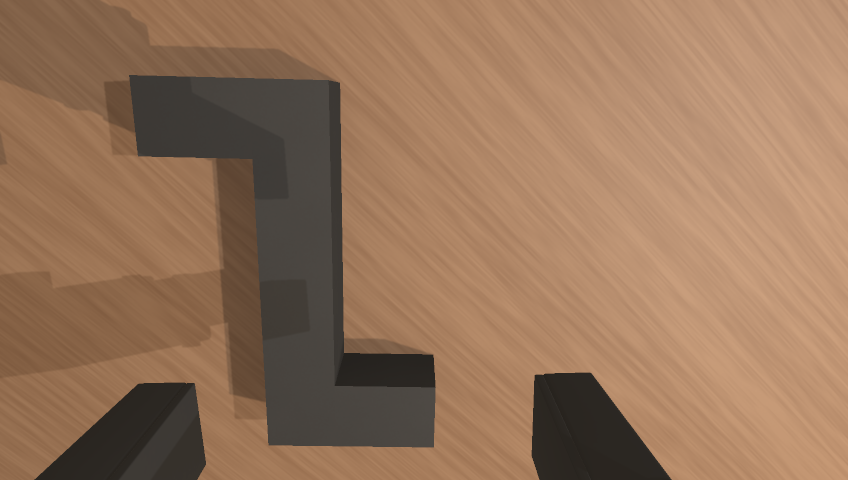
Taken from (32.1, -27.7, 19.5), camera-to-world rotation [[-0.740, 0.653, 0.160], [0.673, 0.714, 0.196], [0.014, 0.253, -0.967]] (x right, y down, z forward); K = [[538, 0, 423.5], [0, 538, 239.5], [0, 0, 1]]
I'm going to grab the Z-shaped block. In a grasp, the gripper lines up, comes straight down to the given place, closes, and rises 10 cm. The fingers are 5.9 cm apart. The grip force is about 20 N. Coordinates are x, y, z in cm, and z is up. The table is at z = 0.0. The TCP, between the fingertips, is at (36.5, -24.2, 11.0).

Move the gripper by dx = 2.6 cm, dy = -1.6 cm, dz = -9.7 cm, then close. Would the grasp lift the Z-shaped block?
Yes

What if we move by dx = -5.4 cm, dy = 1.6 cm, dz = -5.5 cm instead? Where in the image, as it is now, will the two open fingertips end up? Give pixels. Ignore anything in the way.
(462, 222) and (682, 217)

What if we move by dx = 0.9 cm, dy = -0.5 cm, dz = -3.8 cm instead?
(222, 341) and (460, 335)

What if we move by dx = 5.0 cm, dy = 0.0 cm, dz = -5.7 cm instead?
(161, 412) and (361, 407)

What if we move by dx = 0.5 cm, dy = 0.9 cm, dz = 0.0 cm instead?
(220, 474) and (542, 465)
